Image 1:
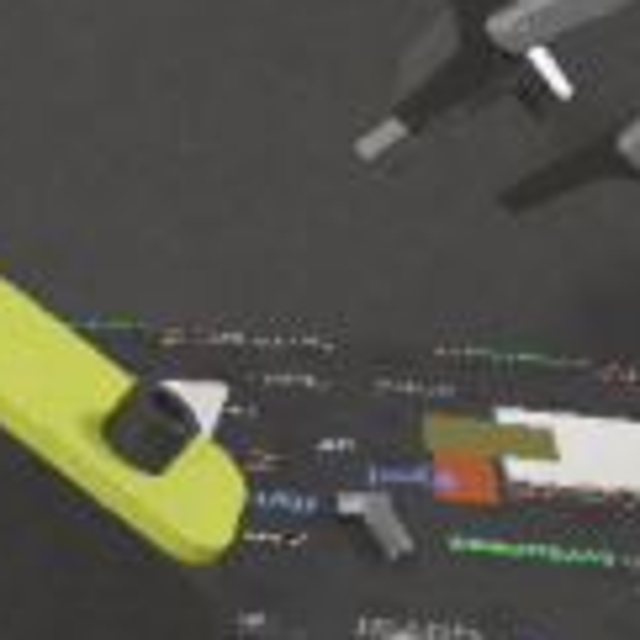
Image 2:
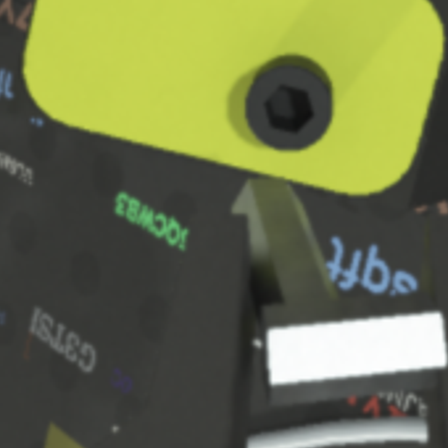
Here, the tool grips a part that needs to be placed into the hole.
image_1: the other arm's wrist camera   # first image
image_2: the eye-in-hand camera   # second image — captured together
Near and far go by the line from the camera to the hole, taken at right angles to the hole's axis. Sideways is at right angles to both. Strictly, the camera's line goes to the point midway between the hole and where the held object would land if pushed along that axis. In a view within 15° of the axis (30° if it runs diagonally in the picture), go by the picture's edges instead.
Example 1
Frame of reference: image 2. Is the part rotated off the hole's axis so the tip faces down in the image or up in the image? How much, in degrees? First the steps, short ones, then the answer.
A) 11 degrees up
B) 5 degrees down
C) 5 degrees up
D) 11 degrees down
Tip at (266, 205)
30 mm back along its center line: (307, 337)
If it were straight, that would be at (243, 312)
The difference has a component of 28.4 px down in the image
At about 10.34 px/mm, that's 28.4 / 10.34 = 2.7 mm
Its back end leans asin(2.7 / 30) = 5° that way, so its tip points up in the image
Answer: C
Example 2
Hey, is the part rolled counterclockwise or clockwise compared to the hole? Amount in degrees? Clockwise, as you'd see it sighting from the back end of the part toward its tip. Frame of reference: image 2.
counterclockwise, 14 degrees
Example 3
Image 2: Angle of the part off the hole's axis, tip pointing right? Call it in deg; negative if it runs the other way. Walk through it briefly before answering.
Tip at (266, 205)
30 mm back along its center line: (307, 337)
If it were straight, that would be at (243, 312)
The difference has a component of 63.6 px right
At about 10.84 px/mm, that's 63.6 / 10.84 = 5.9 mm
Its back end leans asin(5.9 / 30) = 11° that way, so its tip points left
Answer: -11
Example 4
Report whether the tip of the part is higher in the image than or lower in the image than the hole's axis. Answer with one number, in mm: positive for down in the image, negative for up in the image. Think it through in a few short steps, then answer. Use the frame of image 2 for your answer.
Tip at (266, 205), hole at (288, 109)
Gap along the axis ≈ 59.6 mm
Pushed straight in, it lands at (289, 95)
Its miss has a component of 13.6 px up in the image
Scale that way ≈ 5.48 px/mm
Offset = 13.6 / 5.48 = 2.5 mm
Answer: -2.5
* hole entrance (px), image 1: (168, 405)
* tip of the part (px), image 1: (369, 163)
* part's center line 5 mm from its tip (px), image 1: (391, 146)
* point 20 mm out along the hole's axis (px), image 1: (232, 329)
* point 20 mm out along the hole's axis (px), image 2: (283, 138)
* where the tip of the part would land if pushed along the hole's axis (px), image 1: (167, 399)
